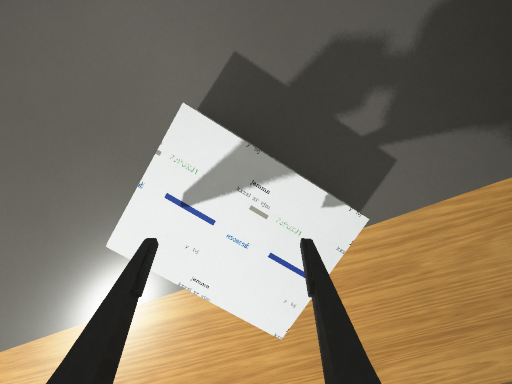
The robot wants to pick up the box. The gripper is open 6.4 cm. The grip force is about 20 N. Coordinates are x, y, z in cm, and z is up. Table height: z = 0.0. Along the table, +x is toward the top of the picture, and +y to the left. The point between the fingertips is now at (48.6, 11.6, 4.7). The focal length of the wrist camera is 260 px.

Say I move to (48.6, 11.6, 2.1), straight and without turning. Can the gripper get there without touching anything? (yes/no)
no
